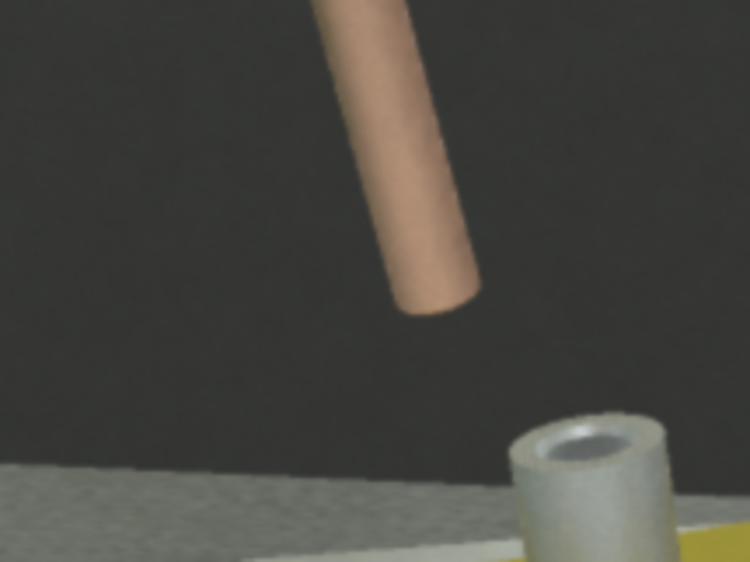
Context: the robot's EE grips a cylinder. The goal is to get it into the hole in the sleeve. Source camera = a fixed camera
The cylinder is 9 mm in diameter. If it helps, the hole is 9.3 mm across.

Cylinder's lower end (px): (439, 296)
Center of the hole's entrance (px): (587, 442)
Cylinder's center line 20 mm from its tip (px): (392, 127)
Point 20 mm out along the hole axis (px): (562, 271)
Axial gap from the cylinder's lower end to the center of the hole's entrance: 20.2 mm
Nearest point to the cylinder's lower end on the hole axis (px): (562, 269)
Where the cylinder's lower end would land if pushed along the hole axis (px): (465, 471)

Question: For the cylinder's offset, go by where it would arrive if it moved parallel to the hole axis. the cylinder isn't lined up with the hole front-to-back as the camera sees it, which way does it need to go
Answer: back, away from the camera

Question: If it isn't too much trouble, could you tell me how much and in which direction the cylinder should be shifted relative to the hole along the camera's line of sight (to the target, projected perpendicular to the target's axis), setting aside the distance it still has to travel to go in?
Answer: 3.1 mm away from the camera

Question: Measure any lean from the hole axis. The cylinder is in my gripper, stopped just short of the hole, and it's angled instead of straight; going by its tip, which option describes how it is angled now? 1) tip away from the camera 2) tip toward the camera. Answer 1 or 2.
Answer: 1

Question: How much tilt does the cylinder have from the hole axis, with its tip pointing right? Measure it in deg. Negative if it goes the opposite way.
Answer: 6

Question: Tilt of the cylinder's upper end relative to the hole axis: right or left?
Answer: Left

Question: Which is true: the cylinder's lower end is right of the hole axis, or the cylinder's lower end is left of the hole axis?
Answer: Left

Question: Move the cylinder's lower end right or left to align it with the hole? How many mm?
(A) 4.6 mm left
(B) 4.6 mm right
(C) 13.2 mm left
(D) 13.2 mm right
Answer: D
